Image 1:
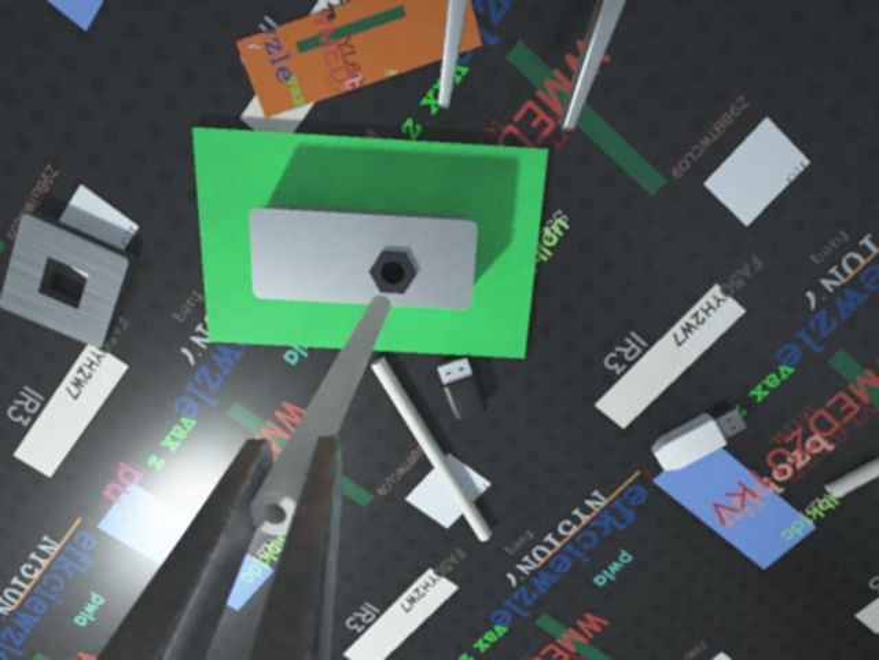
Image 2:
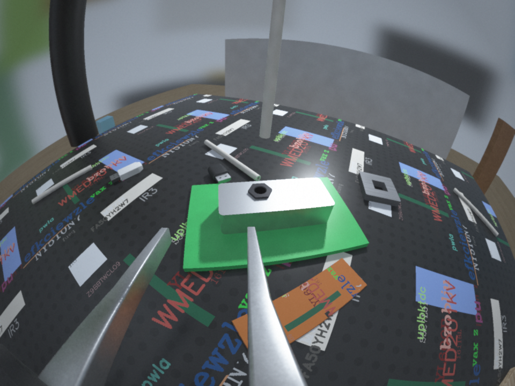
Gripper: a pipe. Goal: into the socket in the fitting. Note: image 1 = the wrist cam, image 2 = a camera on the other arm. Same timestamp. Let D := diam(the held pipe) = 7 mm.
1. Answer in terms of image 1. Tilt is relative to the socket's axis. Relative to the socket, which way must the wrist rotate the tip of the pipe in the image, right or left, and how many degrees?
Left, 2.0 degrees

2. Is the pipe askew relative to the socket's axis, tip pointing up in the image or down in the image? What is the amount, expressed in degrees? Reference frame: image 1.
Down, 1.2°

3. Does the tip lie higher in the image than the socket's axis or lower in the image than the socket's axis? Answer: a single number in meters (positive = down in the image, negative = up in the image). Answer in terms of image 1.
+0.0005

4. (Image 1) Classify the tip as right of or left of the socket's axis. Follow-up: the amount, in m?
Left, 0.0008 m

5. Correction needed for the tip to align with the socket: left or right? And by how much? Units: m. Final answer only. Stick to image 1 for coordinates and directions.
Right, 0.0008 m
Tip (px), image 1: (380, 305)
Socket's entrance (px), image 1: (392, 273)
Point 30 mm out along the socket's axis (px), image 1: (386, 292)
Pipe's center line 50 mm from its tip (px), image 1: (352, 360)
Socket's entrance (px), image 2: (260, 189)
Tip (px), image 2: (264, 136)
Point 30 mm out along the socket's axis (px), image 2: (262, 155)
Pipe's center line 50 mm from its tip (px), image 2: (273, 58)
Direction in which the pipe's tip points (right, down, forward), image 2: [-0.08, 0.76, 0.64]
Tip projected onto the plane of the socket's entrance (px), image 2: (261, 189)
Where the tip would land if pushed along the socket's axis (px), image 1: (390, 274)
